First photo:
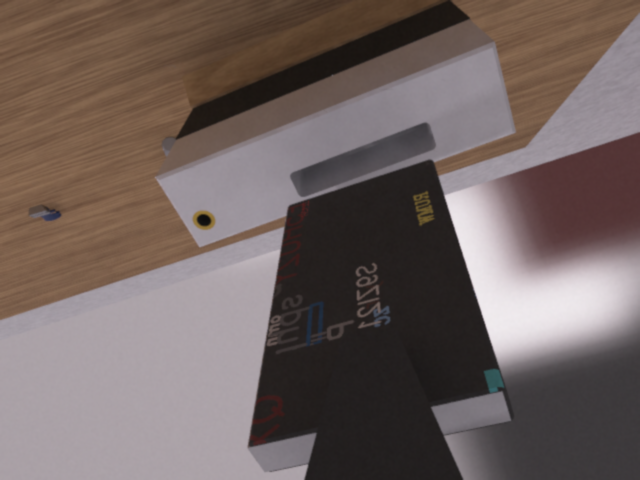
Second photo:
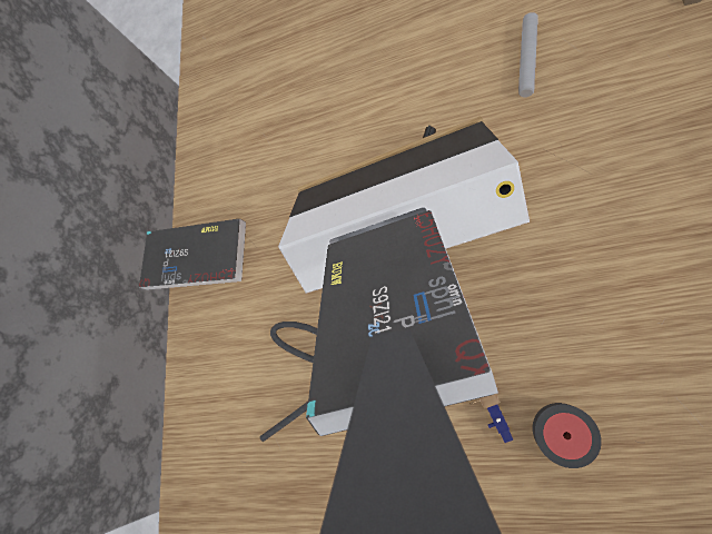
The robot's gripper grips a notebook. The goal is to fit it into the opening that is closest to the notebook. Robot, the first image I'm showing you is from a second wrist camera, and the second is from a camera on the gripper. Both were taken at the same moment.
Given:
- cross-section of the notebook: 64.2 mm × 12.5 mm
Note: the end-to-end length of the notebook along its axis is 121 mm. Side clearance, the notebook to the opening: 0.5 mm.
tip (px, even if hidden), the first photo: (362,194)
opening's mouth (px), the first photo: (361,161)
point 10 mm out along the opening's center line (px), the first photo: (363,171)
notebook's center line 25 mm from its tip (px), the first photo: (364,225)
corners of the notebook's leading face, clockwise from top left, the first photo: (288,206), (432,159), (439,182), (297,227)
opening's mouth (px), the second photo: (379,232)
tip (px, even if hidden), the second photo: (380,236)
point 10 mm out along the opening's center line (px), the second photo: (379,240)
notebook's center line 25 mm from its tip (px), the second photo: (383,258)
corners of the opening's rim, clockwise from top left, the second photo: (328,240), (425,206), (431,224), (336,256)
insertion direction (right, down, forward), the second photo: [0.04, -0.55, 0.84]
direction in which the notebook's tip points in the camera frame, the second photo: [0.00, -0.54, 0.84]
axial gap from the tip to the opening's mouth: 0.0178 m
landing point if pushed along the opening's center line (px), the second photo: (380,222)
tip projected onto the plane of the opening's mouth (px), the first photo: (359,176)
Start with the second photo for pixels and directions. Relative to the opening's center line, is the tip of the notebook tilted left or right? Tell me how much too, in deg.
2° left
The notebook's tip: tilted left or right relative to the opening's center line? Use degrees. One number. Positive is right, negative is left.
-2
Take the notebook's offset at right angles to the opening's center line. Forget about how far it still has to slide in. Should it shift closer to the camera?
No
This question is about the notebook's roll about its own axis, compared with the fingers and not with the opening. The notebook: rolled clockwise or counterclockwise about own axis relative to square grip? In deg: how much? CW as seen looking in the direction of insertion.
15° counterclockwise
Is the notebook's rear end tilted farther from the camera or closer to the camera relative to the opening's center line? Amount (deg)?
1° closer
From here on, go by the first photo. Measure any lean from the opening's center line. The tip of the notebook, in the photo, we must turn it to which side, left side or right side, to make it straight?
left
